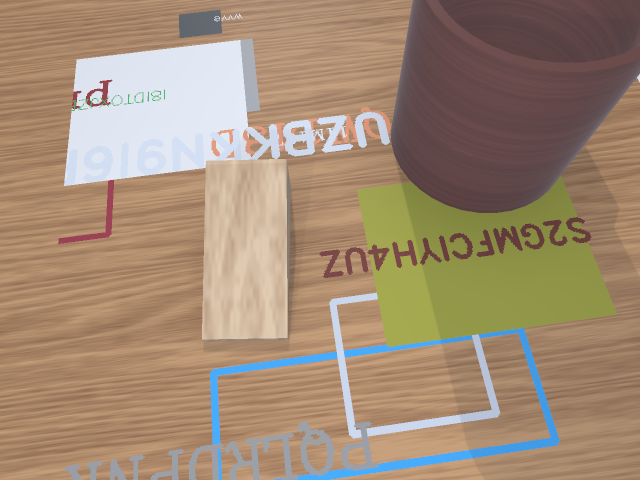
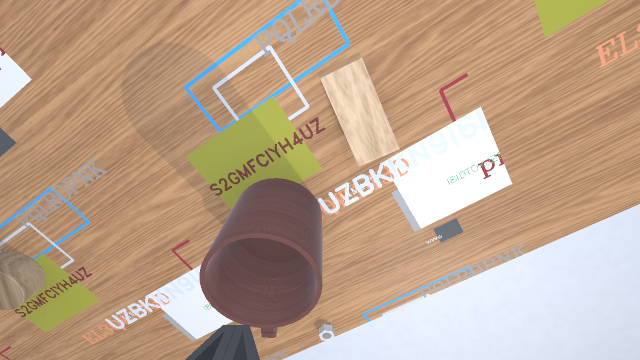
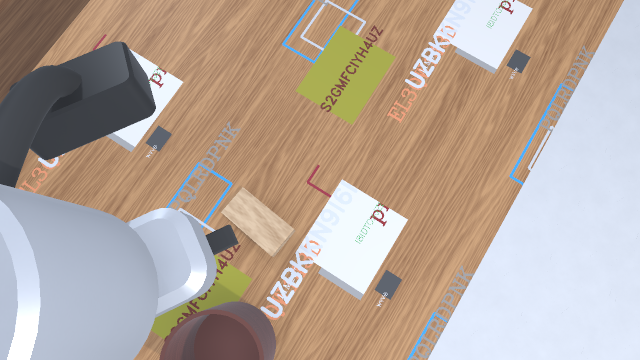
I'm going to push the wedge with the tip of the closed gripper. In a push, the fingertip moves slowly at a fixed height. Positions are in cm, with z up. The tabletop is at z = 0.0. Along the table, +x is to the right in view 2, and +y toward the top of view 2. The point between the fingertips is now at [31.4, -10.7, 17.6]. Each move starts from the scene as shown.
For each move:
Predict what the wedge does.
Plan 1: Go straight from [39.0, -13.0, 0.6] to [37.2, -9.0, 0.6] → It slides, and turns clockwise by about 25° (seen from above).
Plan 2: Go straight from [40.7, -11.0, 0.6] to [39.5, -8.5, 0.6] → It slides, and turns counterclockwise by about 15° (seen from above).
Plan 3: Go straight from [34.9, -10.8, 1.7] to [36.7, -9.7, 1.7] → It slides, and turns counterclockwise by about 10° (seen from above).
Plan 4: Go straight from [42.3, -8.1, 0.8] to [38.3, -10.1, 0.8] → It slides, and turns clockwise by about 35° (seen from above).
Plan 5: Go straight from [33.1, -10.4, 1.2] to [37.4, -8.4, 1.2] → It slides, and turns counterclockwise by about 15° (seen from above).
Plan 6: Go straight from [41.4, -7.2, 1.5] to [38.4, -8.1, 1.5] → It slides, and turns clockwise by about 20° (seen from above).
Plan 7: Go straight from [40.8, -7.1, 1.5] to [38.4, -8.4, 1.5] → It slides, and turns clockwise by about 25° (seen from above).
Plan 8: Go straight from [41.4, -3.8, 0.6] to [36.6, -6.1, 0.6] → It slides, and turns counterclockwise by about 35° (seen from above).
